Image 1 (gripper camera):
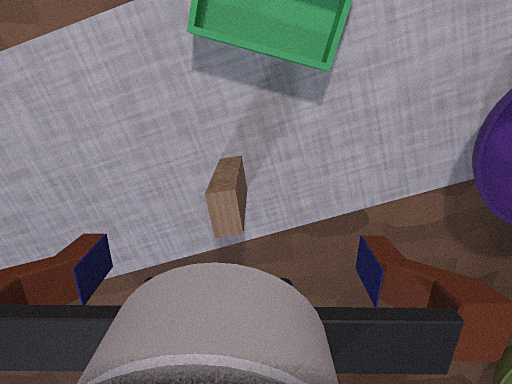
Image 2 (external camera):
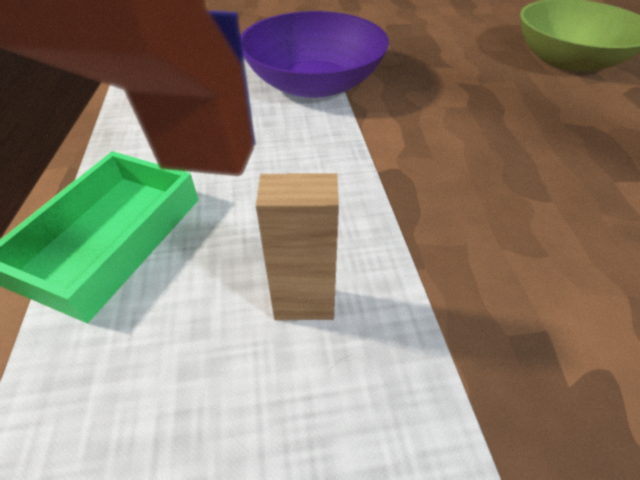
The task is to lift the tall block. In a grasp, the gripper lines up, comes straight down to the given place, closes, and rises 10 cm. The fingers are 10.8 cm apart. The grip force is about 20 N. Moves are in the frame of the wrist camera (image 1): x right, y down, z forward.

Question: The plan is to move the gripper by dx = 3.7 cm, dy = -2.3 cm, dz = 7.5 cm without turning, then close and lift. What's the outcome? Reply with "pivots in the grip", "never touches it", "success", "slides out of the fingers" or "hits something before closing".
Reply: hits something before closing
